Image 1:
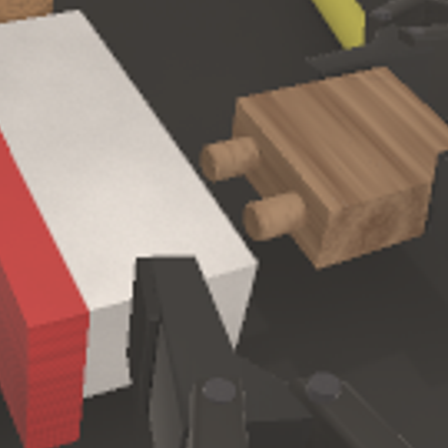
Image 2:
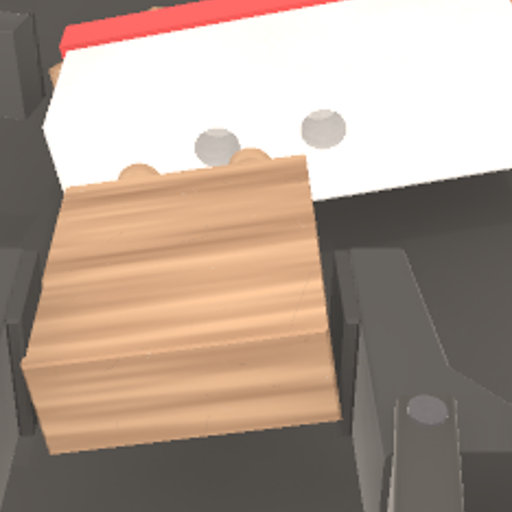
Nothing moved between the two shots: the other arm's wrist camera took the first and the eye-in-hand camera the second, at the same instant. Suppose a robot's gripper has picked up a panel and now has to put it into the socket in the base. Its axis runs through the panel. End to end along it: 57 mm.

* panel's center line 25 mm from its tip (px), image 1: (323, 168)
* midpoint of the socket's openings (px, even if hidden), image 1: (163, 163)
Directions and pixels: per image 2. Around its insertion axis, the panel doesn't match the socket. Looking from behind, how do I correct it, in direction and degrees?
Counter-clockwise by 2°
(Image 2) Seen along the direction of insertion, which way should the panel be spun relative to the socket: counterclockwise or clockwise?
It should be spun counterclockwise.
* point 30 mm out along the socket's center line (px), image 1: (276, 136)
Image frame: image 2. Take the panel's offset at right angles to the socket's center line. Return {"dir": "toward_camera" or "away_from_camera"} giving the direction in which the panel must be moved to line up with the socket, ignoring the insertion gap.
{"dir": "toward_camera"}
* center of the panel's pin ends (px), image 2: (195, 173)
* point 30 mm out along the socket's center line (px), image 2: (277, 229)
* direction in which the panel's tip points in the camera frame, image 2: [0.00, -0.46, 0.89]
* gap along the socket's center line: 9.2 mm
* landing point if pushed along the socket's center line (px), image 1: (191, 202)
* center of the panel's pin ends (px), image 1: (228, 192)
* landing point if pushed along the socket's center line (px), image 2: (196, 147)
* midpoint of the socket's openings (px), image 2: (270, 138)
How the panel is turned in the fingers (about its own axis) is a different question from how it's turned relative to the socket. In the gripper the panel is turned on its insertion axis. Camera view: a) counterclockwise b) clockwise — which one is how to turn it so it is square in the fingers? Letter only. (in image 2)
b
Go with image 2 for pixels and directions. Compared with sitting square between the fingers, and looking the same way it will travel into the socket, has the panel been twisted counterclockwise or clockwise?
counterclockwise
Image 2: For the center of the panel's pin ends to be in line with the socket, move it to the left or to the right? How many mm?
14.2 mm right
